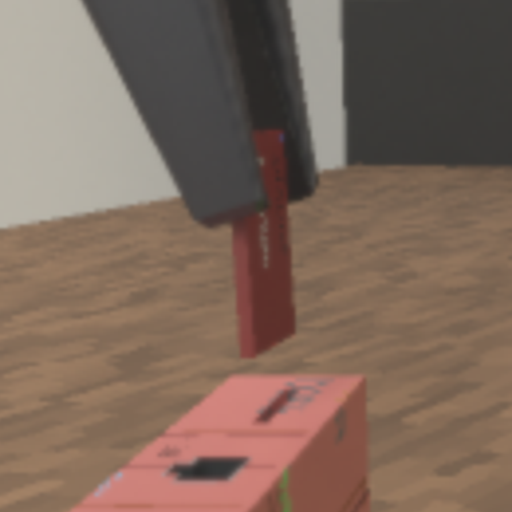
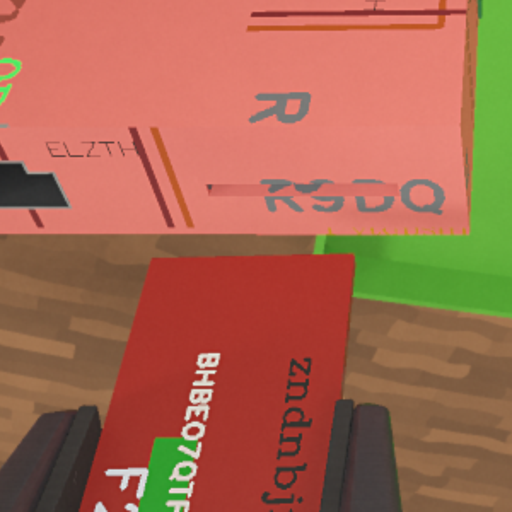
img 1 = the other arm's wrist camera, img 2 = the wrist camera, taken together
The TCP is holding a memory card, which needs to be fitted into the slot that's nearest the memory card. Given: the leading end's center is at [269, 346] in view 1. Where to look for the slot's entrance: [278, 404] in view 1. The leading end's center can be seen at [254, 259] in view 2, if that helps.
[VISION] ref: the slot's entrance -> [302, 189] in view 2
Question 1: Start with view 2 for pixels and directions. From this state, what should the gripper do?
Tilt the memory card's tail end 3 degrees farther from the camera, pivoting on its leading end. Shift the memory card 4.0 mm right and 1.1 mm closer to the camera. Then push it straight in.
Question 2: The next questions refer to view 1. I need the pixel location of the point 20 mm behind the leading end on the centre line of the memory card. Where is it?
[260, 212]
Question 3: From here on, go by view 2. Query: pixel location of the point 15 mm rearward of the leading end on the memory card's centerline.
[231, 383]
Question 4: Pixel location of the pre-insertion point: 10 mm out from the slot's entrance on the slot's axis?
[288, 261]
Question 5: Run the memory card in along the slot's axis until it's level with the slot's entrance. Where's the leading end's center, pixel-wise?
[270, 189]
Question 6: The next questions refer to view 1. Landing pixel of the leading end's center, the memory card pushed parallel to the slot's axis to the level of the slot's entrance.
[271, 411]
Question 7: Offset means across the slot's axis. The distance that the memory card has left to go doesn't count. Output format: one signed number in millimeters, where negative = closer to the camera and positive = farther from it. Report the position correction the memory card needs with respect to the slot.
4.0
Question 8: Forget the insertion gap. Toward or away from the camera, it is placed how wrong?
Too much toward the camera
